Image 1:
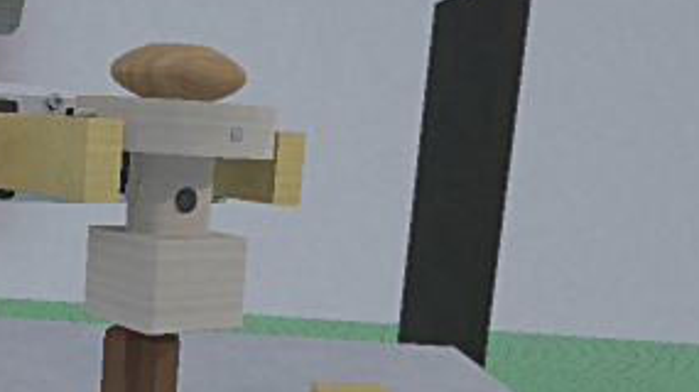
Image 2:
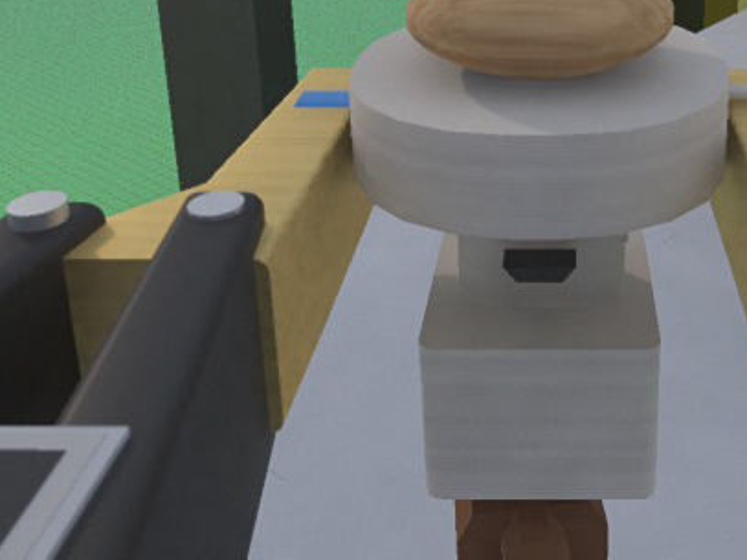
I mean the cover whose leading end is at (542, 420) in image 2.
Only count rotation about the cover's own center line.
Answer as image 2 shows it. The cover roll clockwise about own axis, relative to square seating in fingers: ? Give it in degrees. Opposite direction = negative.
0
